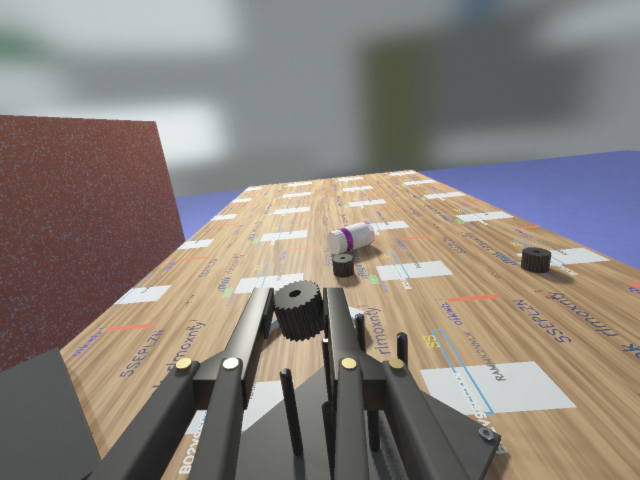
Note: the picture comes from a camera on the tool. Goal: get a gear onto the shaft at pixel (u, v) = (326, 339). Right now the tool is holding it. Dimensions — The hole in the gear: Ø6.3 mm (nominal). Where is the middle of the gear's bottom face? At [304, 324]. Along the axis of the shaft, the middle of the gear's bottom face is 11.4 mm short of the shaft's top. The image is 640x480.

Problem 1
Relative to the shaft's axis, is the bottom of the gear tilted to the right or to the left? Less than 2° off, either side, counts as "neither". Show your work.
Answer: Bottom at [304, 324]
10 mm back along its center line: [299, 308]
If it were straight, that would be at [302, 307]
The difference has a component of 3.0 px to the left
At about 1.99 px/mm, that's 3.0 / 1.99 = 1.5 mm
Its upper end leans asin(1.5 / 10) = 9° that way, so its bottom points to the right
Answer: right

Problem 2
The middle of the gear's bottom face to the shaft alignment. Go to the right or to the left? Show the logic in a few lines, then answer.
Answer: Bottom at [304, 324], shaft at [326, 339]
Gap along the axis ≈ 11.4 mm
Pushed straight on, it lands at [307, 342]
Its miss has a component of 19.1 px to the left
Scale that way ≈ 1.9 px/mm
Offset = 19.1 / 1.9 = 10.1 mm
Answer: right
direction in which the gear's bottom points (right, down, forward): [0.25, 0.91, 0.33]
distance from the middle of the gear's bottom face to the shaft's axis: 10.1 mm
